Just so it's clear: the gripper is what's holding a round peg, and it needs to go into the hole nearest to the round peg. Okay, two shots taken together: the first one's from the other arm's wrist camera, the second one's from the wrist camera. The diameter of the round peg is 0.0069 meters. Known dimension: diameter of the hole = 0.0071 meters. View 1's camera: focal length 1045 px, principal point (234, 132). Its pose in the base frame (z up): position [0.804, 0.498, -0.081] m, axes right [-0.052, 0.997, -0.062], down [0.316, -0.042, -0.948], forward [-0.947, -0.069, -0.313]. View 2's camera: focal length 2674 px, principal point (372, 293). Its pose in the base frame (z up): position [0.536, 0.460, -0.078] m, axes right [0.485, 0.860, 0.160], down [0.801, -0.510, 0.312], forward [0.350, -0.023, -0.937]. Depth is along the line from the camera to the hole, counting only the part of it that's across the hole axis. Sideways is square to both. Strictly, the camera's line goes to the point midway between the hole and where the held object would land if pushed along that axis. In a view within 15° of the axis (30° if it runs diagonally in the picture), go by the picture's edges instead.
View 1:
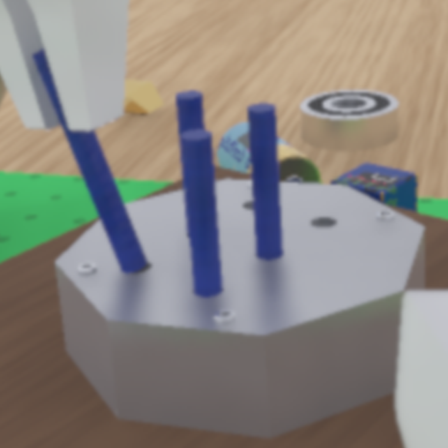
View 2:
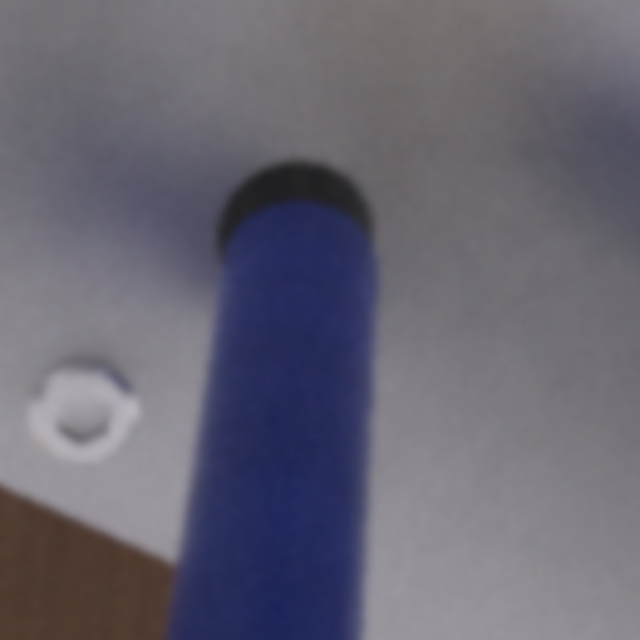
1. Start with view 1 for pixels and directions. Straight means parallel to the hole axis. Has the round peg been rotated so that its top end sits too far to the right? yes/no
no
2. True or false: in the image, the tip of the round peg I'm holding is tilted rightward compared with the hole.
True
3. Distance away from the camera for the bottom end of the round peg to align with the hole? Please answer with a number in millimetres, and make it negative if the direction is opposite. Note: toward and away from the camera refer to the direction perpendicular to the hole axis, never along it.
1
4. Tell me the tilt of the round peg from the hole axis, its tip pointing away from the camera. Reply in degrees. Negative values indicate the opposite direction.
1
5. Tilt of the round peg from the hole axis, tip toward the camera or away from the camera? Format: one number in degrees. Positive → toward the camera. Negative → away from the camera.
-1
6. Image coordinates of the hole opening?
(137, 266)
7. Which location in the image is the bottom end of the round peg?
(134, 265)
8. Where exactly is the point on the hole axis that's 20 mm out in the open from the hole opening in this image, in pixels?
(129, 190)
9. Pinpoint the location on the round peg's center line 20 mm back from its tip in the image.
(105, 194)
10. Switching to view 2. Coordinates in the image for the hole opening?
(295, 237)
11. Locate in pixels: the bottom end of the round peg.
(301, 272)
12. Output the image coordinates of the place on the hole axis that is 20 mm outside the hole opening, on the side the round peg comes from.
(367, 395)
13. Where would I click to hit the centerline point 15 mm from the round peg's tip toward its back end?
(282, 455)
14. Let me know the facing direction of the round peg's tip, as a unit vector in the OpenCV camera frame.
[0.02, -0.48, 0.87]
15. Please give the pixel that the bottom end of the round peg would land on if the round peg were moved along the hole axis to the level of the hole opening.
(297, 265)
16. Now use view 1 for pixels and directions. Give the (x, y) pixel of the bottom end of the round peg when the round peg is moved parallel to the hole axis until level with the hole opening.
(134, 269)
